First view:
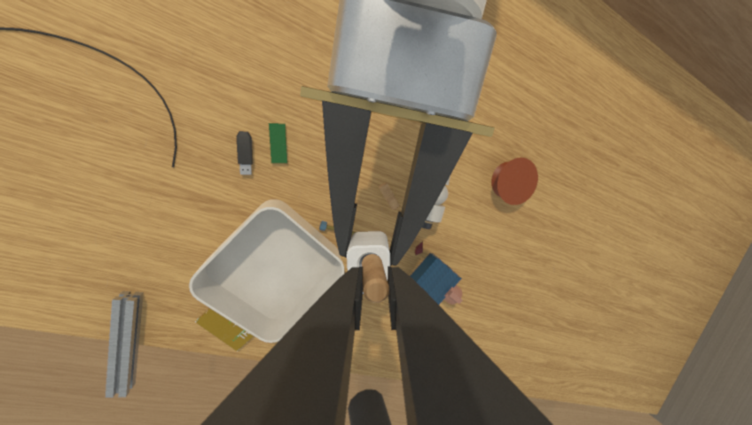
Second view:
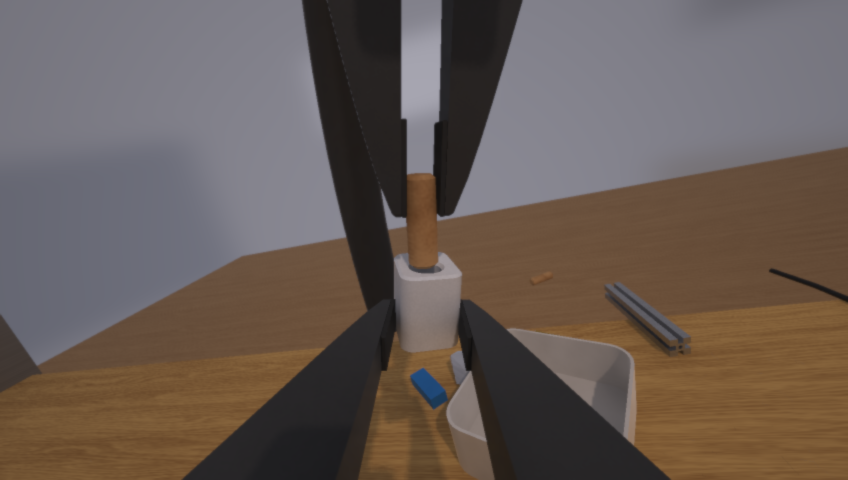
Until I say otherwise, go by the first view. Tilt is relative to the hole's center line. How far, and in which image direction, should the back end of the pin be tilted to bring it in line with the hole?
4° to the left
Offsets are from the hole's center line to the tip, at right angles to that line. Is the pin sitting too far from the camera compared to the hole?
No
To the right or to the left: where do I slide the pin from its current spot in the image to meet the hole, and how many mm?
To the left, 1.4 mm
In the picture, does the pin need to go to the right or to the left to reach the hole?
It needs to go to the left.
